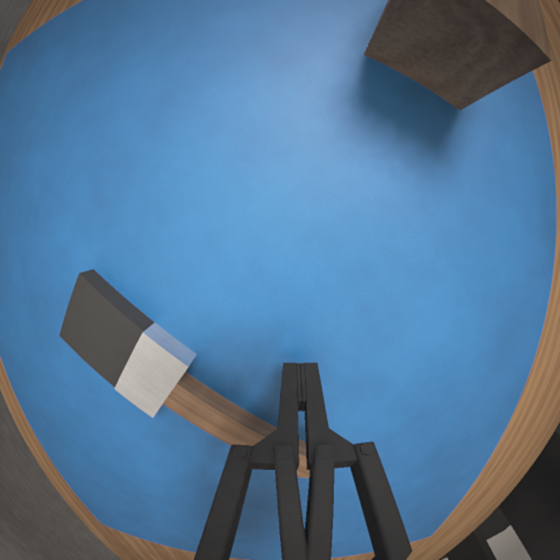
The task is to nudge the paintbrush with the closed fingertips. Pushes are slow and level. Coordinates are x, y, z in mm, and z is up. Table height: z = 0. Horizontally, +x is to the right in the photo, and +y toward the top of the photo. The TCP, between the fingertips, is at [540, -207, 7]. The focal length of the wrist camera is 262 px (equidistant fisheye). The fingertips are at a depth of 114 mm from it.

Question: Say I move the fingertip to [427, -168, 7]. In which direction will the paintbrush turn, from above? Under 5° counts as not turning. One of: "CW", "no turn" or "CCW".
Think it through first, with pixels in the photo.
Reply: The push goes from [299, 369] to [77, 283].
In the photo, it goes mostly left.
The center of mass is at [168, 384].
The push's line passes above the center of mass.
Pushing left, above the center of mass, turns it counterclockwise.
Answer: CCW

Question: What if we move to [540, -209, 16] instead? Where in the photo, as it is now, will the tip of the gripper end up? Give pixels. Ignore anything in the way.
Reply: [300, 385]
